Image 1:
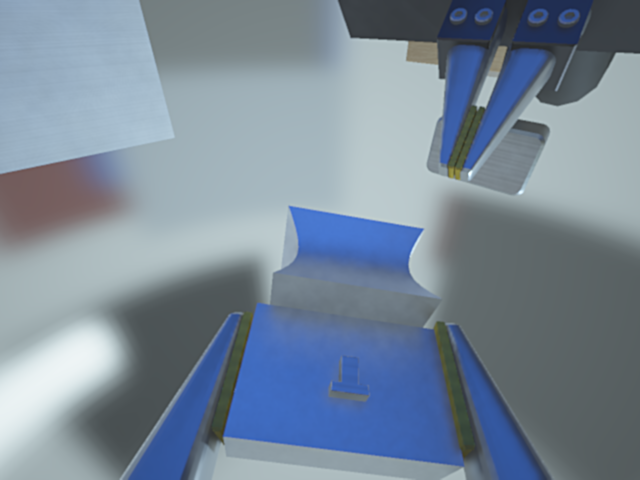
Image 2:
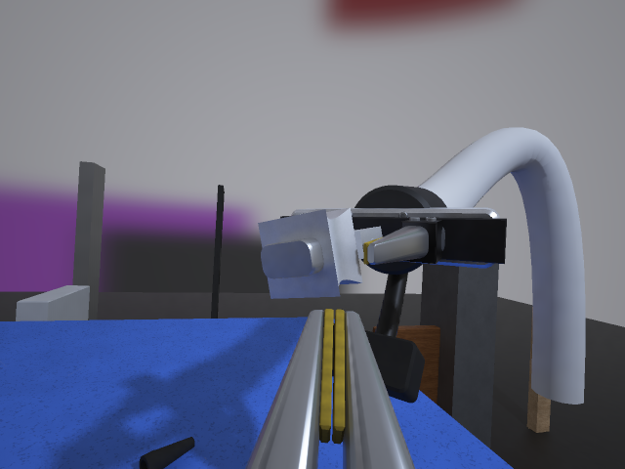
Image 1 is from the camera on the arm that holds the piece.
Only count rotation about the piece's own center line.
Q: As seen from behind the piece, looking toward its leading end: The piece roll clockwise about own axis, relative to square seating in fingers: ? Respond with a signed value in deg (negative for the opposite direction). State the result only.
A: +10
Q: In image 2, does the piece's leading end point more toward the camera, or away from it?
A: Toward
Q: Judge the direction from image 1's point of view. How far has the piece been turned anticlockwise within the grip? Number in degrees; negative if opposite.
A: -10
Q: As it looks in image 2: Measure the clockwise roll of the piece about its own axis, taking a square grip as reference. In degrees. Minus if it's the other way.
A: -10
